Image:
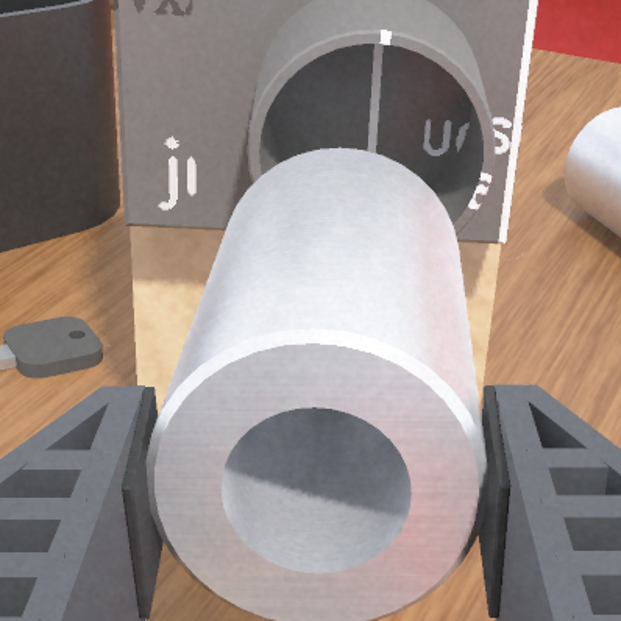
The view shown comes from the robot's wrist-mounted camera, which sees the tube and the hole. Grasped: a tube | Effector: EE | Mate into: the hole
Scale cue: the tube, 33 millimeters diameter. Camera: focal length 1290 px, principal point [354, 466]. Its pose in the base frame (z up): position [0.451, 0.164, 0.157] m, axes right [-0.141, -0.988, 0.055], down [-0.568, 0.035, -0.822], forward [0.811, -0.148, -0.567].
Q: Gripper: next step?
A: Tilt the tube's tail end 6 degrees away from the camera, pivoting on its leading end. Move the tube 5 mm right and 6 mm towards the camera. Then guide it straight in.
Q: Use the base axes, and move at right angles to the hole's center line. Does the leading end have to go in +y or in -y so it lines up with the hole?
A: -y
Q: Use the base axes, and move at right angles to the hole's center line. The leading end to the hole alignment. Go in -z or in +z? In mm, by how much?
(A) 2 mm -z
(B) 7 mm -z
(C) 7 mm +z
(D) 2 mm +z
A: C
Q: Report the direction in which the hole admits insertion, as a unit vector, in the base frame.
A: [0.99, -0.14, 0.00]
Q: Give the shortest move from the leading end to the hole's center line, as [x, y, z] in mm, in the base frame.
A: [-0.6, -4.3, 6.6]
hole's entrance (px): [371, 156]
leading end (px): [340, 266]
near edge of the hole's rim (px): [370, 43]
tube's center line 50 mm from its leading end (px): [323, 428]
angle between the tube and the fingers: 8 degrees
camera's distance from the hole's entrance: 20.1 cm
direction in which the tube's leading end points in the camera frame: [0.03, -0.48, 0.88]
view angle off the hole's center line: 21 degrees
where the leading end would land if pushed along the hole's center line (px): [341, 196]
